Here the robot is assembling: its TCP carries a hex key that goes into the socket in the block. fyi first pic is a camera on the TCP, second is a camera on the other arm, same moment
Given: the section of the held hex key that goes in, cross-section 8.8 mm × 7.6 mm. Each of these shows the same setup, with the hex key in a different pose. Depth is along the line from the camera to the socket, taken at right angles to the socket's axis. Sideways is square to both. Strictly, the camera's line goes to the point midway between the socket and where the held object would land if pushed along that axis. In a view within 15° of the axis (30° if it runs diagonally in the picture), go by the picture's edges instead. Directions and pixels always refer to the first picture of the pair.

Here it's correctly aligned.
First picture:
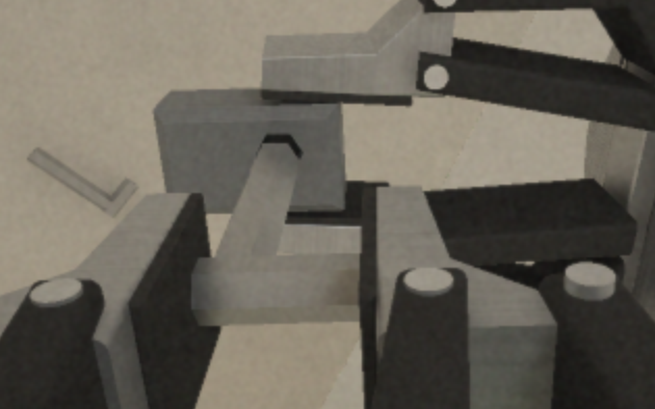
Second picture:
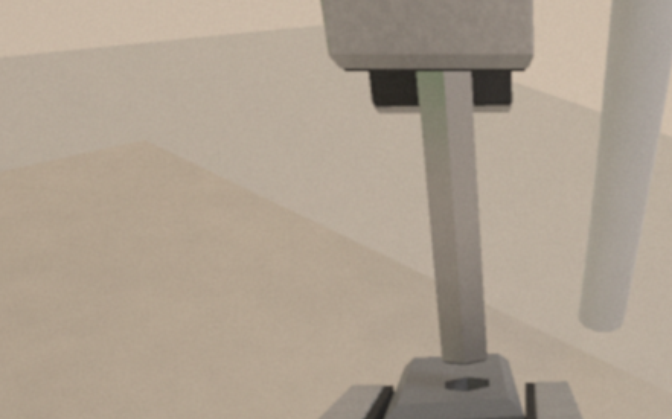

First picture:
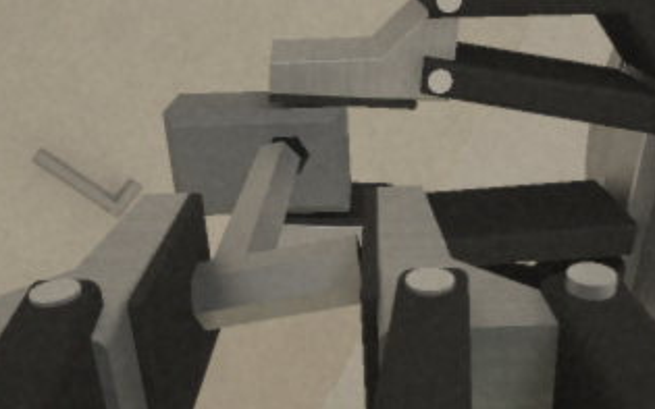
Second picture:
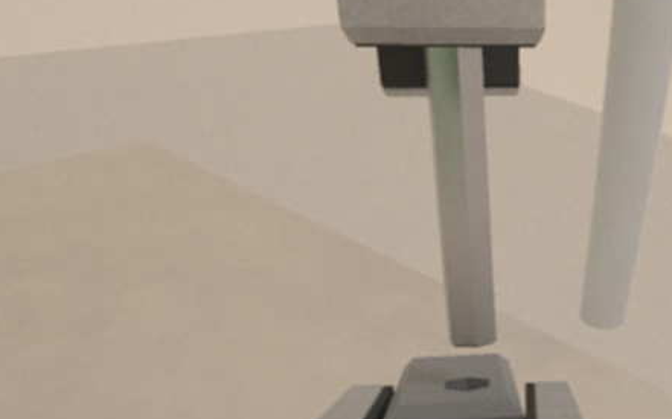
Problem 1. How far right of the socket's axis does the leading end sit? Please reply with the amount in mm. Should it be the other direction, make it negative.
-1.4
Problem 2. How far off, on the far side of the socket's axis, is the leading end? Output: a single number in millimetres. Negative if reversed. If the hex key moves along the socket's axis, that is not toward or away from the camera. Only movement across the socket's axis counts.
-1.0
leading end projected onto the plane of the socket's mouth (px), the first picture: x=281, y=149
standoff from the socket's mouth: 7.0 mm

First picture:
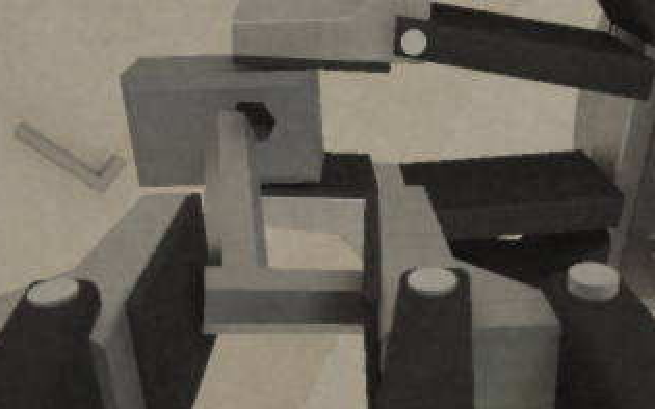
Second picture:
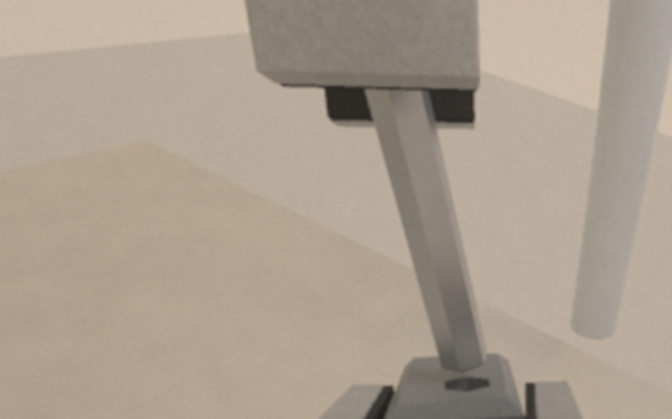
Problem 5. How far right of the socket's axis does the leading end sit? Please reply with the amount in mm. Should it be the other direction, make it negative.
-3.2
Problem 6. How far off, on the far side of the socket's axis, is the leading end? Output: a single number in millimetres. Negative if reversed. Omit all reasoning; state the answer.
1.9
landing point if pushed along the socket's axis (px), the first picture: x=232, y=123
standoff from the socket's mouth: 2.9 mm

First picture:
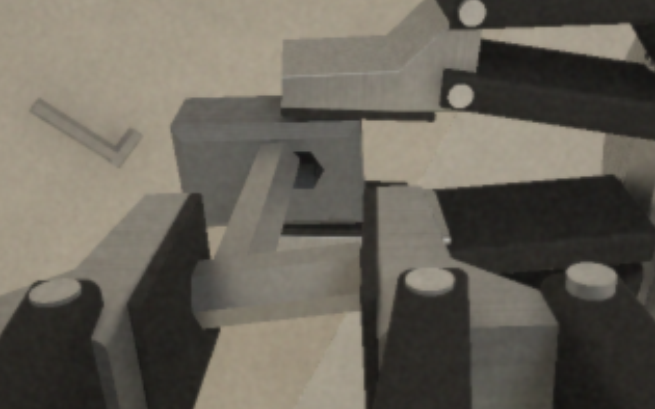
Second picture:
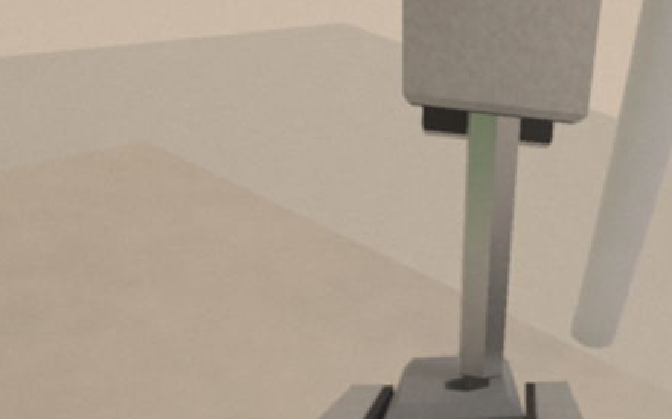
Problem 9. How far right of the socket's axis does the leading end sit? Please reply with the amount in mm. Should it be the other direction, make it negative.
-4.5
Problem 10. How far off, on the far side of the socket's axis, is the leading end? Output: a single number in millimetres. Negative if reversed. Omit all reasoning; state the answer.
-1.1
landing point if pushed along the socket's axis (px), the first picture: x=277, y=160
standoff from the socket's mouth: 0.5 mm
